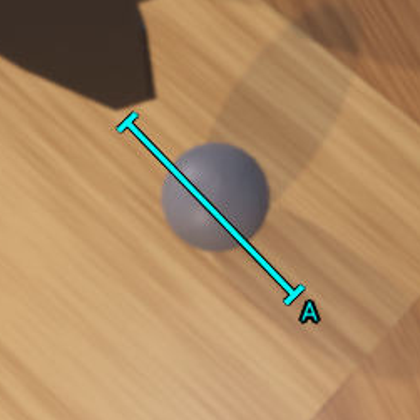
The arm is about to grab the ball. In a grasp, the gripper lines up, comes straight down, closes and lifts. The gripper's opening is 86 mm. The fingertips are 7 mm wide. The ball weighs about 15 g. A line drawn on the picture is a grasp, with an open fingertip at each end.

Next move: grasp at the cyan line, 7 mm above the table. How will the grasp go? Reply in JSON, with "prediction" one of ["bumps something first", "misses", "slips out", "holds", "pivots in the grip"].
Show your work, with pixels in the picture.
Open fingertips: (127, 122) and (294, 294)
Way in: clear.
The fingers overlap it by 30 mm from their tips.
Width at the pads: 36 mm
Once gripped, the pads press on it head-on.
Weight: about 15 g
Center of mass: (215, 197), 2 mm horizontally from the middle of where it's gripped
The pads can hold that.
Answer: {"prediction": "holds"}
